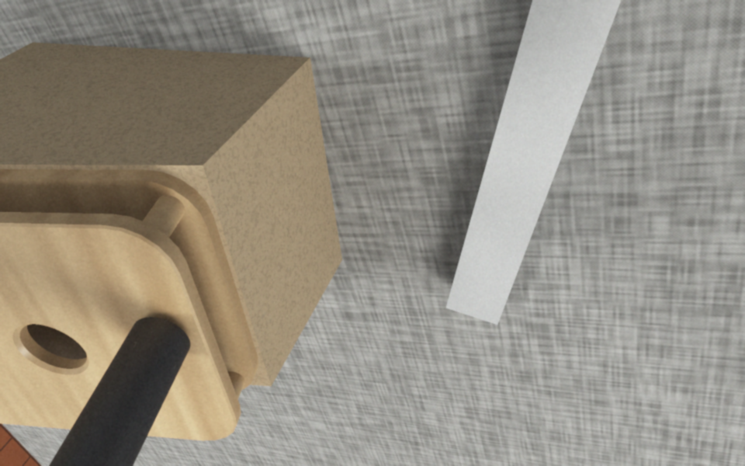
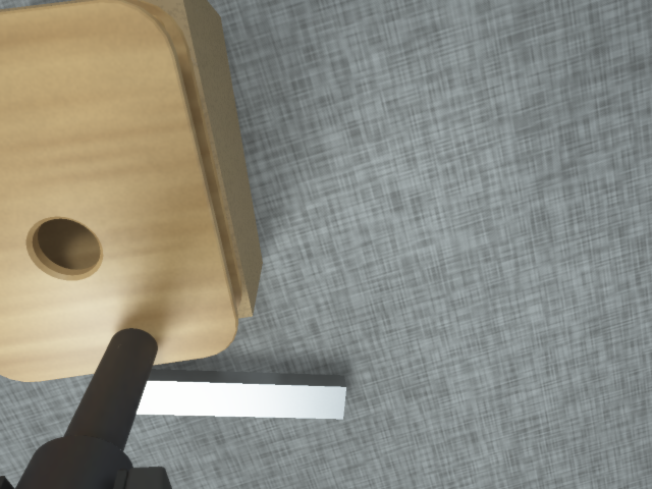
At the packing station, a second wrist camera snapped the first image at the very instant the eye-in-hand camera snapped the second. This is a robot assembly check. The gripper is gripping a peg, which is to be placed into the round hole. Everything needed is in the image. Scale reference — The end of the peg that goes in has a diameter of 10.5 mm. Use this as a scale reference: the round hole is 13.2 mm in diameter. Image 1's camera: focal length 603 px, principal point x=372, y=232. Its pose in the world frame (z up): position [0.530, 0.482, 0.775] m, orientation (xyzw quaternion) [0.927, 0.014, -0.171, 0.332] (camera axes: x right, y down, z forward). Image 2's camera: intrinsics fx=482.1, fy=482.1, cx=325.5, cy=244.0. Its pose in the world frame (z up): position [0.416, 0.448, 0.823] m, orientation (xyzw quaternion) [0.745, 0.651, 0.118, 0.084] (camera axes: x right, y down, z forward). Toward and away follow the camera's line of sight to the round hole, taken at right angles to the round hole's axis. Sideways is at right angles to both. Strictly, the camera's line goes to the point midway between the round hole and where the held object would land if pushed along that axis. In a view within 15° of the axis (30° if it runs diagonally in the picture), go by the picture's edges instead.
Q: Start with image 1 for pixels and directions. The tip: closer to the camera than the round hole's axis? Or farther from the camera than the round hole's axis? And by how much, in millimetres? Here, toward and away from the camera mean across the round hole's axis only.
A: closer, 21.8 mm
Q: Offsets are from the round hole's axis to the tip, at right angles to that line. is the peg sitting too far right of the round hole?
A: yes
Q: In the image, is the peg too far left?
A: No
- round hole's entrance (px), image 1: x=51, y=350
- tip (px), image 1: x=161, y=337
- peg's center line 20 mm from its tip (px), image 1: x=107, y=437
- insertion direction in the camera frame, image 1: [0.14, -0.63, 0.77]
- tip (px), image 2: x=134, y=346
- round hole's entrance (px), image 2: x=65, y=249
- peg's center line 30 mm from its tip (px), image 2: x=88, y=458
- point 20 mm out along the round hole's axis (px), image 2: x=18, y=304
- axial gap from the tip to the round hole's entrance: 1.2 mm
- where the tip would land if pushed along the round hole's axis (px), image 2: x=135, y=343
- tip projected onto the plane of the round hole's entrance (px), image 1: x=164, y=332
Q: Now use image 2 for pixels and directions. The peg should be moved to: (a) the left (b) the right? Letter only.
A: a
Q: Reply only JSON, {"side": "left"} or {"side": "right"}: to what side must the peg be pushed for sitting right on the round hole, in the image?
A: {"side": "left"}
